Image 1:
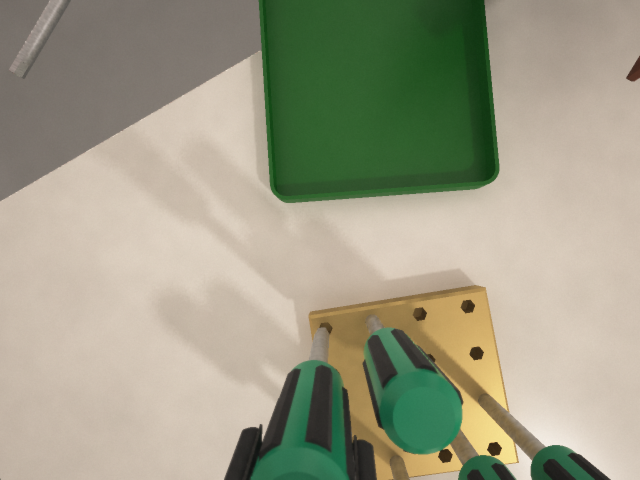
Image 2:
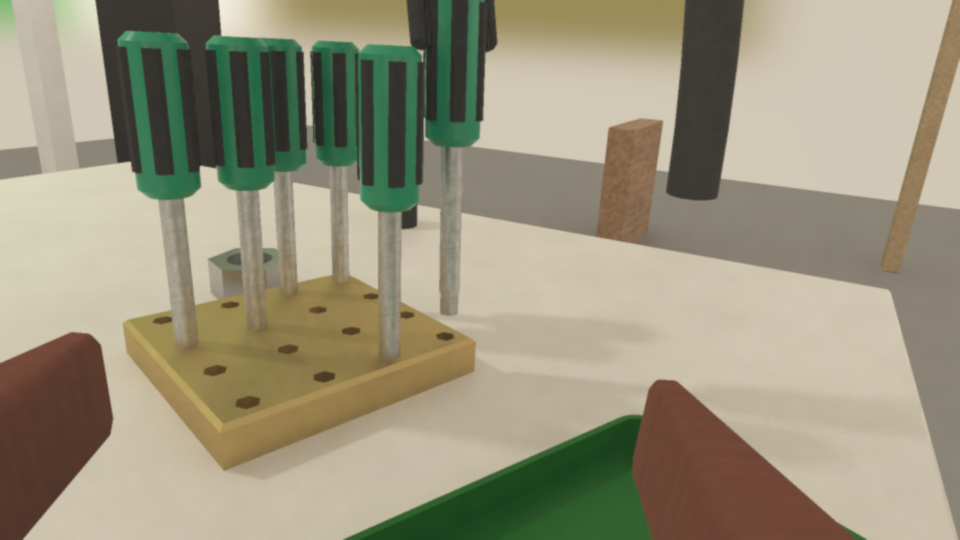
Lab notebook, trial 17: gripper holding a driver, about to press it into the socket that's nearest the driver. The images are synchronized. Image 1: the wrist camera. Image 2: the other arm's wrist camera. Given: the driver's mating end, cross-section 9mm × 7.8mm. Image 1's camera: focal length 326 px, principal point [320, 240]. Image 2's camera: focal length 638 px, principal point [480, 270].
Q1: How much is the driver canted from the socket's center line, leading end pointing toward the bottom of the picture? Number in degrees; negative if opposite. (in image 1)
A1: -1

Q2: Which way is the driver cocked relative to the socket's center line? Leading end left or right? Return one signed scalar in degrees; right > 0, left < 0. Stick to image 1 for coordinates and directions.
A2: 0

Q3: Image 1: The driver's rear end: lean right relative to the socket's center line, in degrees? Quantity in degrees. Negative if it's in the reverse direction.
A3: 0
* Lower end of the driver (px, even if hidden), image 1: [322, 333]
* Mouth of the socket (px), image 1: [325, 328]
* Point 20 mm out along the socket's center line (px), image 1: [324, 337]
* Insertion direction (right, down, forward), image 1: [0.05, 0.04, 1.00]
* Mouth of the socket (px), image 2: [445, 336]
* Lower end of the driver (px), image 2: [448, 312]
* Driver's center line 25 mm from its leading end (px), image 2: [450, 258]
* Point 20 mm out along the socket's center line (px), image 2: [446, 294]
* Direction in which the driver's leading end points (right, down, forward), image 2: [-0.03, 0.95, 0.31]
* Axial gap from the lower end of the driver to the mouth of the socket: 10.7 mm
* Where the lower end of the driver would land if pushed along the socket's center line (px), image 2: [448, 335]
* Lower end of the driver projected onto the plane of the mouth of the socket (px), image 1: [322, 329]
